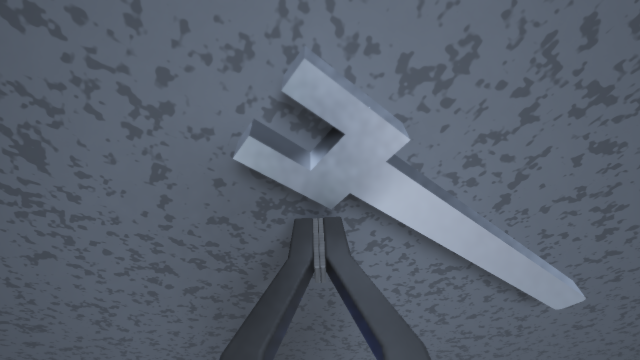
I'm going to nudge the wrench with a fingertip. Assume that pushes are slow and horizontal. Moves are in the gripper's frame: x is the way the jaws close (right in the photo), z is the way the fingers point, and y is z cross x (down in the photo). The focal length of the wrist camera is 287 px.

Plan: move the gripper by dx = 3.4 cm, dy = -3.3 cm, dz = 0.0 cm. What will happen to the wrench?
It slides, and turns clockwise by about 15° (seen from above).
